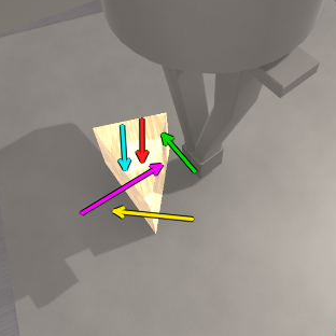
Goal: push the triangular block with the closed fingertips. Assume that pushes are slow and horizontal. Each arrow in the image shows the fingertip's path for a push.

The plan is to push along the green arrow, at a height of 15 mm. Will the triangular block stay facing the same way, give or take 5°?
No
